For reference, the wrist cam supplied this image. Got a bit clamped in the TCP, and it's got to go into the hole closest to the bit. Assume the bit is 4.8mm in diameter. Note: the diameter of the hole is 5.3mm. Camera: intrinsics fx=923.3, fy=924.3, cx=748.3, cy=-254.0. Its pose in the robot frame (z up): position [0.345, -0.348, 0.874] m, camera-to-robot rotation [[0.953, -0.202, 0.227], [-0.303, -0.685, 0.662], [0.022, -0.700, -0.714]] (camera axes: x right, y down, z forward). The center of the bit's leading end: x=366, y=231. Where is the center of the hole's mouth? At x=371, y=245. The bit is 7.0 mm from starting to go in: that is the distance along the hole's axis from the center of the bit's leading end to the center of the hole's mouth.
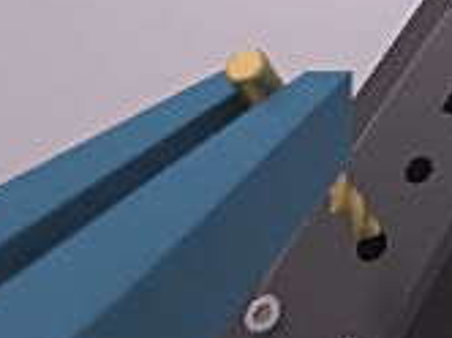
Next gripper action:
Swing the bit's tail end 2° left, pivoting on its leading end. Shift the bit 0.08 cm left. Then push it straight in.
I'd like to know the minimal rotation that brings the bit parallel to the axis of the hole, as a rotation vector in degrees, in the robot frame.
[-1, -2, 0]
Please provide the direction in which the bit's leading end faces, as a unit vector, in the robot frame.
[-0.03, 0.01, -1.00]
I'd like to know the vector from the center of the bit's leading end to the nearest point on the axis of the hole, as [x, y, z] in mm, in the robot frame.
[-0.9, 0.0, 0.0]
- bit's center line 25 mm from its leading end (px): x=327, y=178
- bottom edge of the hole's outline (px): x=367, y=262
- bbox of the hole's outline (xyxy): [356, 229, 387, 262]
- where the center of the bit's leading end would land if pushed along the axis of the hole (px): x=376, y=244
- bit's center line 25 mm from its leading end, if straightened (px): x=322, y=178
